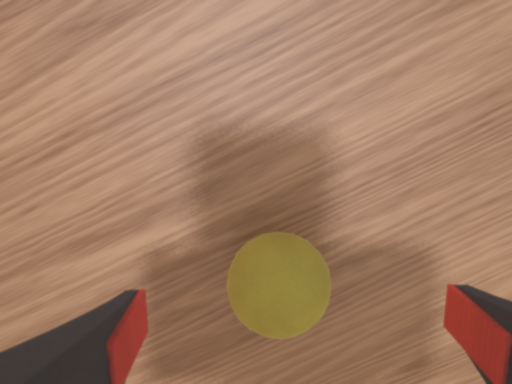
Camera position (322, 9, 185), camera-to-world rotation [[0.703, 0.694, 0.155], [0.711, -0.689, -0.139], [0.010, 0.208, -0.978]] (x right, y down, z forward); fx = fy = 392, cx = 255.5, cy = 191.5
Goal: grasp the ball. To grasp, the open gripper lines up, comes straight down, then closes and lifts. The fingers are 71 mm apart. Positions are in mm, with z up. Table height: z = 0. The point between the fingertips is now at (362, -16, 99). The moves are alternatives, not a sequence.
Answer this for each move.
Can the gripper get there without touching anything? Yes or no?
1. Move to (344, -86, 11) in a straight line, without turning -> No
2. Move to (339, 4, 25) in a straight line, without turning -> Yes
